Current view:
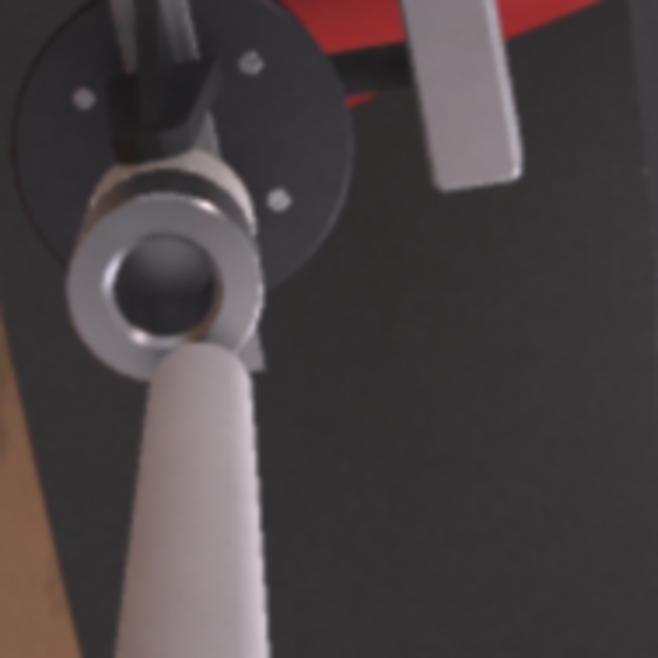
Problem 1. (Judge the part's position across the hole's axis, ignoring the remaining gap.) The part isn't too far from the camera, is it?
Yes, it is.
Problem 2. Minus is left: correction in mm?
-6.6 mm
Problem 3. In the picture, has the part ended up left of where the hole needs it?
No
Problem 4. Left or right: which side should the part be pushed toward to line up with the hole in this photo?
left
